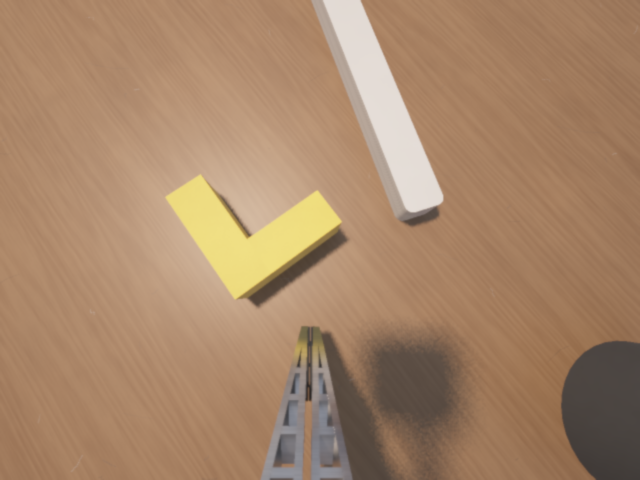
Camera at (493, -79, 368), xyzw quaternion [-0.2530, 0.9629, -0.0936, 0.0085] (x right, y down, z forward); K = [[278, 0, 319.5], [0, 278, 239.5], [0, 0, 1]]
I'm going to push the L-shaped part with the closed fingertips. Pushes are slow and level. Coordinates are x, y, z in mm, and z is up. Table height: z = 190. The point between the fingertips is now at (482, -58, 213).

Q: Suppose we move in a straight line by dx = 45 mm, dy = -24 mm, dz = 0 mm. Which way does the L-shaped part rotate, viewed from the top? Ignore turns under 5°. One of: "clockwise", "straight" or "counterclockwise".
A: straight

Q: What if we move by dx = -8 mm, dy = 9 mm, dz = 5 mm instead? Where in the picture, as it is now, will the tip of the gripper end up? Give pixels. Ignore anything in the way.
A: (315, 361)
